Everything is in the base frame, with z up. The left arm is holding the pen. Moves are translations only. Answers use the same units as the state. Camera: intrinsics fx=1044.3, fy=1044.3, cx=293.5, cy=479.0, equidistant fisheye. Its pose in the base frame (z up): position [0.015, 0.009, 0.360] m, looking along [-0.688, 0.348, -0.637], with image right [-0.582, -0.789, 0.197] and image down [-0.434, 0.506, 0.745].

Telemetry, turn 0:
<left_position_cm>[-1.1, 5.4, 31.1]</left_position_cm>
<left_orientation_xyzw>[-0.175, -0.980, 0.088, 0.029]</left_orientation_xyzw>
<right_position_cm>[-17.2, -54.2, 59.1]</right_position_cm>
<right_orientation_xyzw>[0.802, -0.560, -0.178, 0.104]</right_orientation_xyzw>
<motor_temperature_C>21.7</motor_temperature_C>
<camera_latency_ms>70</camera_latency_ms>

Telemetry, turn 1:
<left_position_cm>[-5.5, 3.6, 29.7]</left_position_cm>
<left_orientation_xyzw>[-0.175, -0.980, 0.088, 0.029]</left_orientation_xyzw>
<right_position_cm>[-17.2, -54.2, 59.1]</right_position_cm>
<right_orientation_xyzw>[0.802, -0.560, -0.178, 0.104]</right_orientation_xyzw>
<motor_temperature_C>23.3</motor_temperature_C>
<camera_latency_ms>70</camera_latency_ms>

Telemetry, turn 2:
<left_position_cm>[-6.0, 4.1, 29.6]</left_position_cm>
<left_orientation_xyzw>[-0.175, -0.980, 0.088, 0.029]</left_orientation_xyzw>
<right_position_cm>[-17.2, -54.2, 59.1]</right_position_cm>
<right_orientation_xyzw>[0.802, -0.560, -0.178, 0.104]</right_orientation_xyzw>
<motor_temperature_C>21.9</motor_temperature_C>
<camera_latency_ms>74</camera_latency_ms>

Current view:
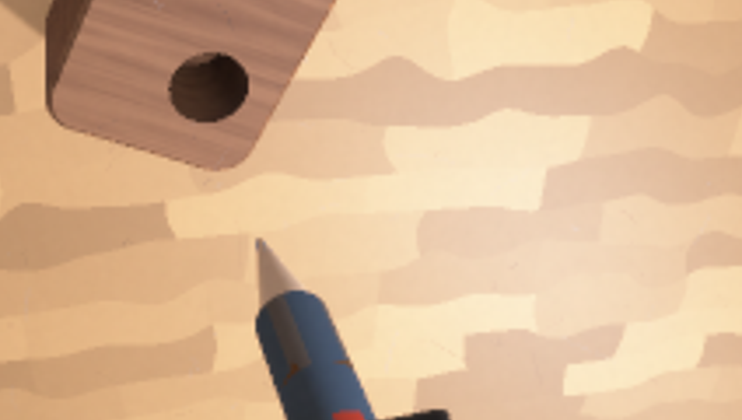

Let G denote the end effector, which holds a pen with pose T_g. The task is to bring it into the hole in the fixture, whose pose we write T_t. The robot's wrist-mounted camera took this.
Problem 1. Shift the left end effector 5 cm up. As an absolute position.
[-6.0, 4.1, 34.6]

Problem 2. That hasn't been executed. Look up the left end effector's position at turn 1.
[-5.5, 3.6, 29.7]

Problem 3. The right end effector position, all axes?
[-17.2, -54.2, 59.1]
